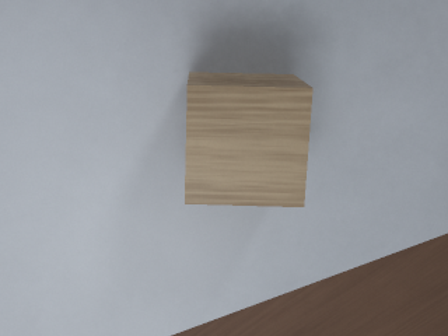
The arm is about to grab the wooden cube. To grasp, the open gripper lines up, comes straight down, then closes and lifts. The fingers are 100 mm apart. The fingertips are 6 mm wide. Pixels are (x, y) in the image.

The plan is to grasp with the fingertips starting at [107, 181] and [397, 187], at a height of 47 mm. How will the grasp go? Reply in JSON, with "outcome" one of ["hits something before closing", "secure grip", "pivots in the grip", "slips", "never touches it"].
{"outcome": "never touches it"}
